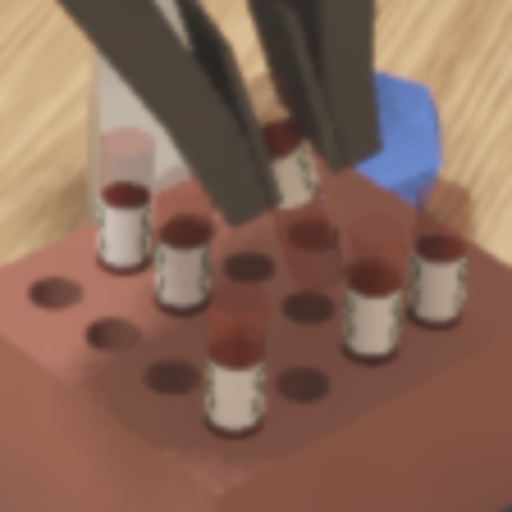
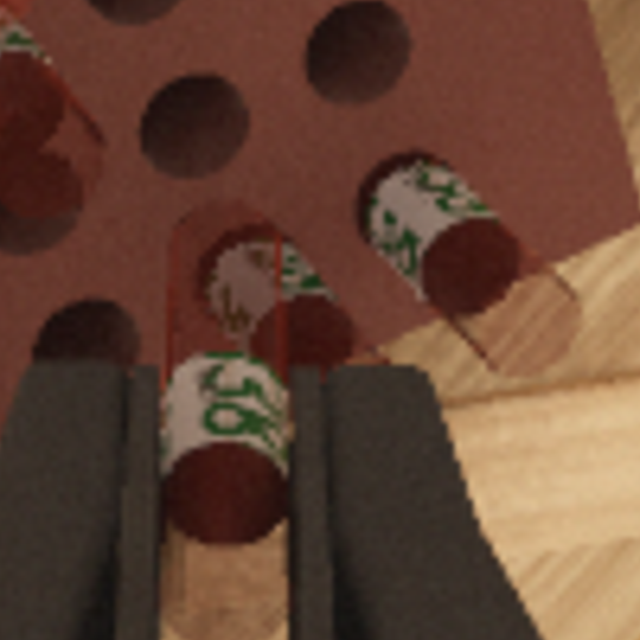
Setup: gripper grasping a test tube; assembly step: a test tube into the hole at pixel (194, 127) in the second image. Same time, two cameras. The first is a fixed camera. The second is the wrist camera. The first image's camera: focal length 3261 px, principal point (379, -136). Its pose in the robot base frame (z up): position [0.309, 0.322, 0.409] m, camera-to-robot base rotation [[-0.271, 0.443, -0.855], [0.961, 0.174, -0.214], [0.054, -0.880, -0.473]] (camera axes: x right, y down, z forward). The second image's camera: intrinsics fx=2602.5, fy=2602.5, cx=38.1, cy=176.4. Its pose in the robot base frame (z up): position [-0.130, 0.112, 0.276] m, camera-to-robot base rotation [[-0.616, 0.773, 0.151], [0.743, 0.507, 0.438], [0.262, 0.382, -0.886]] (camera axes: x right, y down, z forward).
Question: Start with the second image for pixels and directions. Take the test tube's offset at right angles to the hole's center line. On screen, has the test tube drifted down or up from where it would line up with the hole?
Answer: Down
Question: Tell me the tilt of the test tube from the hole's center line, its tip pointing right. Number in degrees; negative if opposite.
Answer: +19
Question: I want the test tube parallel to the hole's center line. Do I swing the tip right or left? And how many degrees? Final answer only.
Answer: Left, 19 degrees
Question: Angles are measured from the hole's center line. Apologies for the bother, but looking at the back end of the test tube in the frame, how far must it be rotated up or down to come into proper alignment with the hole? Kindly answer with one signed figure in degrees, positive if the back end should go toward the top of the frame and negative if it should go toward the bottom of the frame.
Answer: +6°
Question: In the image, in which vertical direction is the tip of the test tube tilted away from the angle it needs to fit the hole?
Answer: Up
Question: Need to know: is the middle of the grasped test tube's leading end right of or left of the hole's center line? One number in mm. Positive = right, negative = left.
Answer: -1
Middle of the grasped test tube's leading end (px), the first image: (320, 275)
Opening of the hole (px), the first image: (308, 307)
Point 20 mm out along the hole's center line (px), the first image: (313, 206)
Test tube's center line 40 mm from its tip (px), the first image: (265, 106)
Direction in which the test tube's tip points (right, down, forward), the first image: [0.20, 0.73, 0.66]
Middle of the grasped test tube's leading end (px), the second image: (225, 243)
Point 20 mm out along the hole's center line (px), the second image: (280, 227)
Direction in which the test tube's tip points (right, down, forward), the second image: [0.06, -0.50, 0.87]
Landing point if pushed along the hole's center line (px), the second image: (183, 191)
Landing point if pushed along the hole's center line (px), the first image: (317, 327)
